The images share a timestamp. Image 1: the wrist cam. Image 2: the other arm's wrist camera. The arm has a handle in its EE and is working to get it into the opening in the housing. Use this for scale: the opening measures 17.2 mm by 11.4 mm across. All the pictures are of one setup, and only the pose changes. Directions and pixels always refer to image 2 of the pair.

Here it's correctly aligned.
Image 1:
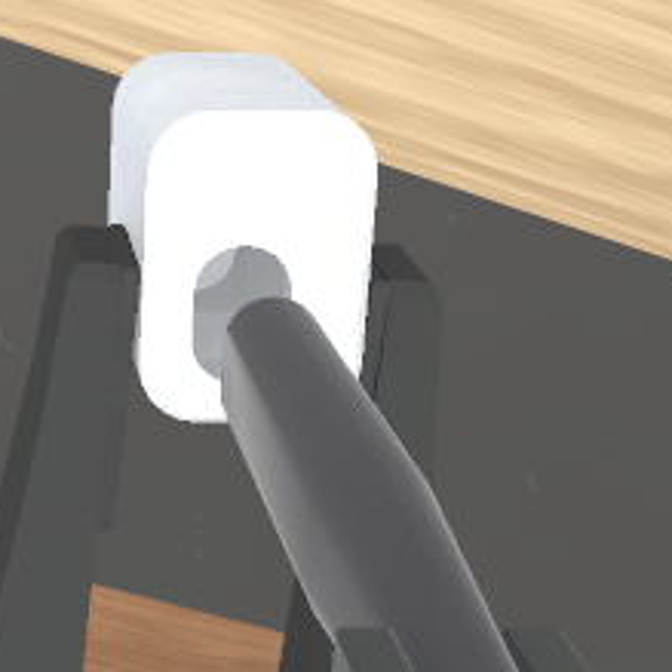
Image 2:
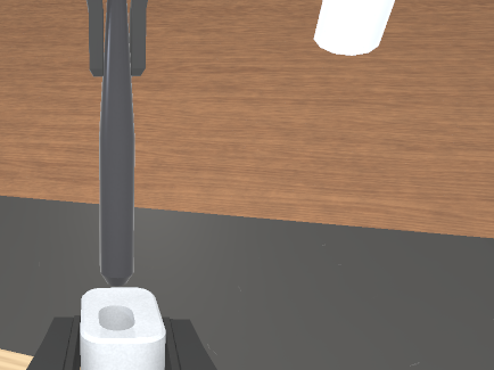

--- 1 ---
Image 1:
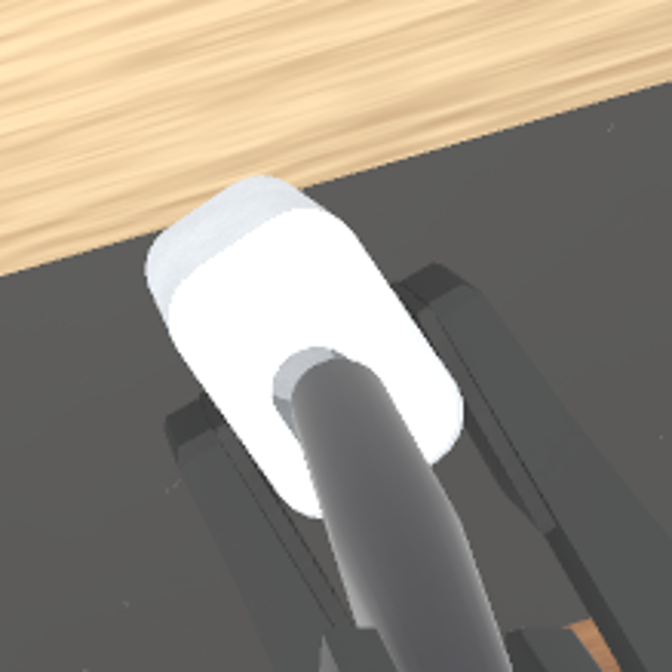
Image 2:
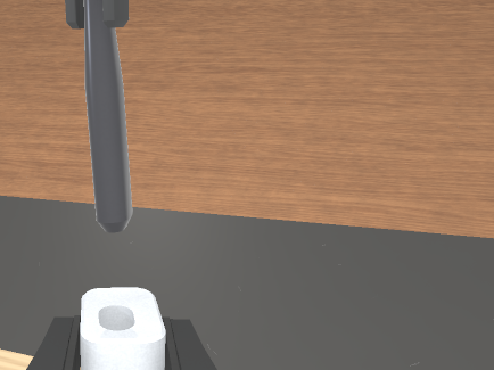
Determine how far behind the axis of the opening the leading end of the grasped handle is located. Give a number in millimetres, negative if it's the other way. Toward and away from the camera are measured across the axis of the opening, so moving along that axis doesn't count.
7.2
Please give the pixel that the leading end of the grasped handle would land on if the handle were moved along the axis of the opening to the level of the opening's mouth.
[115, 307]

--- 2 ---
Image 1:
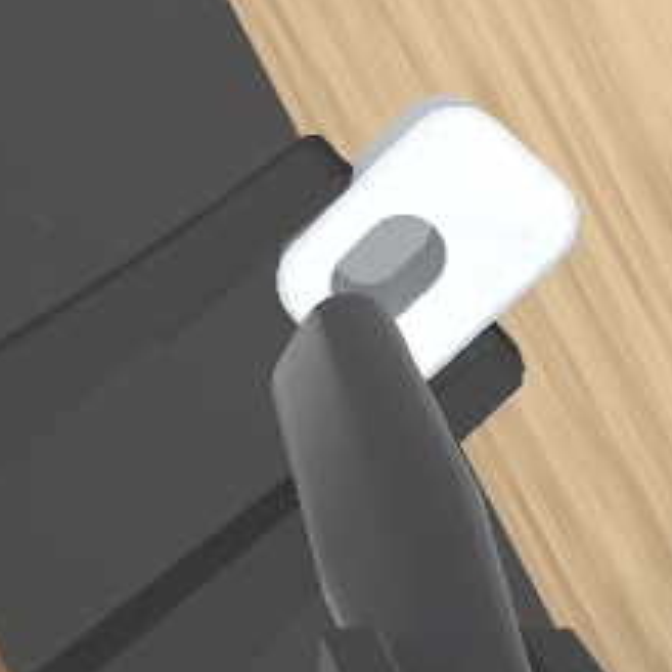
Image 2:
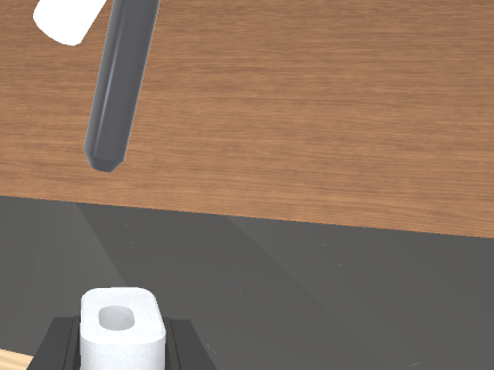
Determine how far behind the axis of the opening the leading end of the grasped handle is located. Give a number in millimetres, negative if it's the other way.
-6.1
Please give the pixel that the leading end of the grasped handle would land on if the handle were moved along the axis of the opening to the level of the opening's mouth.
[101, 326]

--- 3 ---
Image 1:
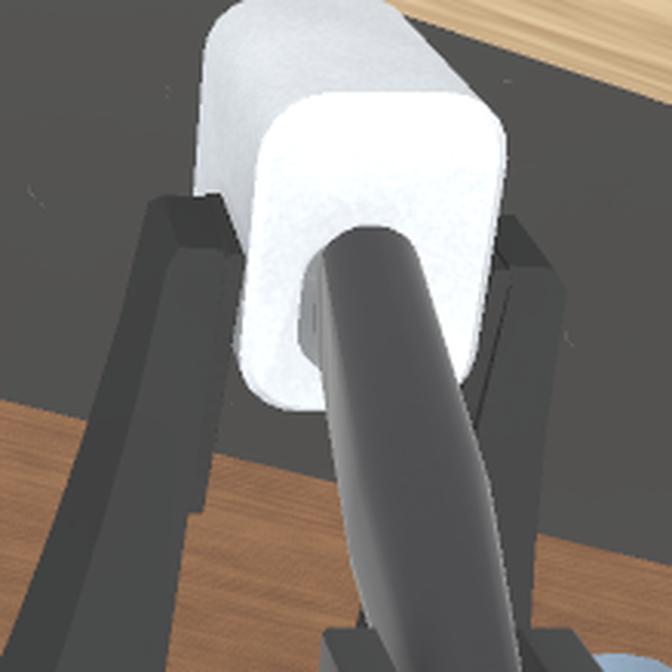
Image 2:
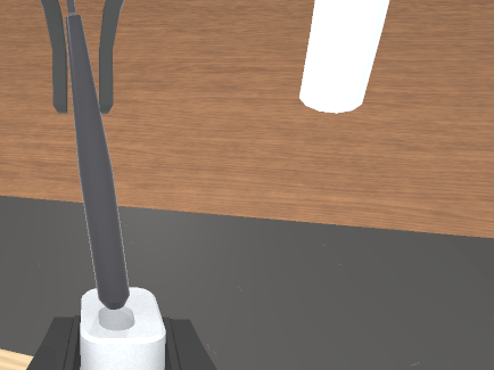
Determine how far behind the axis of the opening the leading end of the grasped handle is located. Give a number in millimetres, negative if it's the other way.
4.8
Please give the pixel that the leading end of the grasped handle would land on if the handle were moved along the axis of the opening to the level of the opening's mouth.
[115, 310]
